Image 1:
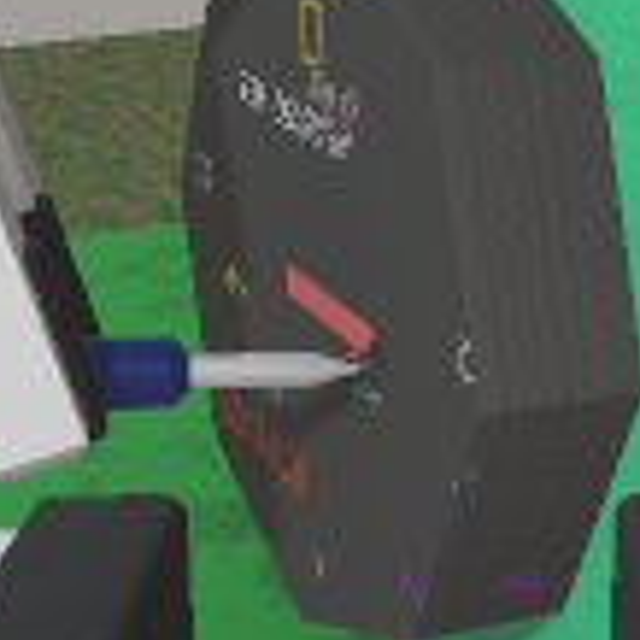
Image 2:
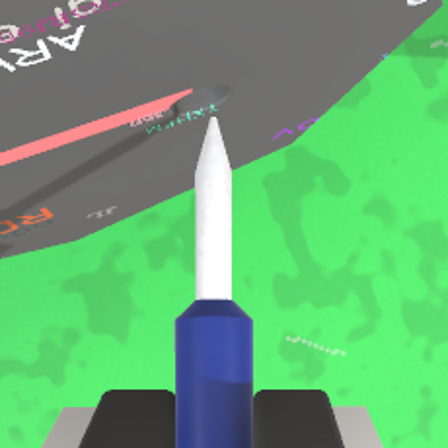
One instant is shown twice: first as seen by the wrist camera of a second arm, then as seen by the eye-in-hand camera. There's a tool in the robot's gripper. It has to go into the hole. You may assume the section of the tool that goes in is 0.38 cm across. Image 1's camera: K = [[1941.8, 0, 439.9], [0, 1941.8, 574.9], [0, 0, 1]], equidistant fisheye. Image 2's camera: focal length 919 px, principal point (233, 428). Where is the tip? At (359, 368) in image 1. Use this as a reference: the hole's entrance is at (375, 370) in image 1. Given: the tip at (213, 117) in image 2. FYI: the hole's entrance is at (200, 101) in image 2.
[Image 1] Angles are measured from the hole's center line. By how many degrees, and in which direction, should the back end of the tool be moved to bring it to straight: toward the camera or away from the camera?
17°, toward the camera

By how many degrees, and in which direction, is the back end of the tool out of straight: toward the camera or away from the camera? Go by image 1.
17°, away from the camera

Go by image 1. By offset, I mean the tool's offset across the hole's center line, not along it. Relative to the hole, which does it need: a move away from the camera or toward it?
away

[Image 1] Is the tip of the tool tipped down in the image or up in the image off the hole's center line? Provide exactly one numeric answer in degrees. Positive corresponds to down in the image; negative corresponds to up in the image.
7

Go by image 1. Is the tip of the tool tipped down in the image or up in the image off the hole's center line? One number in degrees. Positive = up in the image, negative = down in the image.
-7
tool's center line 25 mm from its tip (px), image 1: (136, 373)
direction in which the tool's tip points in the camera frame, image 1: [0.99, -0.03, 0.13]
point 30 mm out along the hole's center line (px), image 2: (291, 374)
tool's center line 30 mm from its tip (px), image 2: (214, 407)
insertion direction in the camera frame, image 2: [-0.32, -0.95, -0.02]
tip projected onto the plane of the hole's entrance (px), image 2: (206, 96)
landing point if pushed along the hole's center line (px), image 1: (377, 365)

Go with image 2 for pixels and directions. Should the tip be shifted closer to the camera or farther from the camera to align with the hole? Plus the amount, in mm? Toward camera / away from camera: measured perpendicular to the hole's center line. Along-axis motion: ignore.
farther, 1 mm

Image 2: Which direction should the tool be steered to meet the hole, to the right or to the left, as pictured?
It should be steered to the left.

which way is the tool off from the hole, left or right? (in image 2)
right
